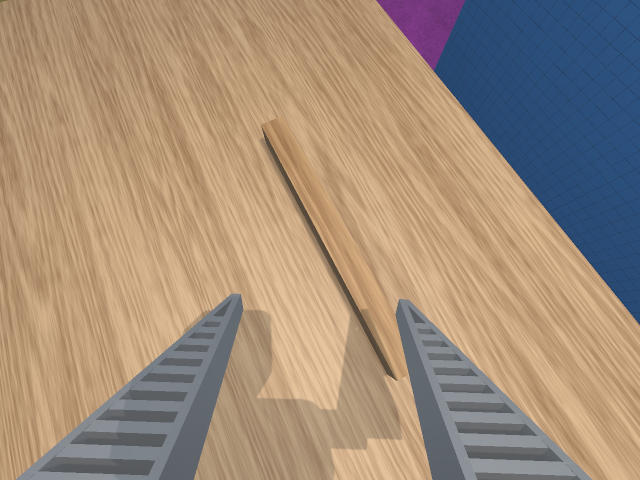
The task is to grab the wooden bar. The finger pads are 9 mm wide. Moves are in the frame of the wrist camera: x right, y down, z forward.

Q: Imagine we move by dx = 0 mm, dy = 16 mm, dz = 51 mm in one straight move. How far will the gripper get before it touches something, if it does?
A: About 47 mm

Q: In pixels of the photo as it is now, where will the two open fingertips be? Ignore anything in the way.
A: (265, 309) and (373, 313)

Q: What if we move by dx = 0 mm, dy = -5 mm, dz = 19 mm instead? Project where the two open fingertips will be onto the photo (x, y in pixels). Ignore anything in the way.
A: (253, 282) and (386, 287)

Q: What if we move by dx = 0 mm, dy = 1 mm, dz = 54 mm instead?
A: (266, 284) and (372, 287)
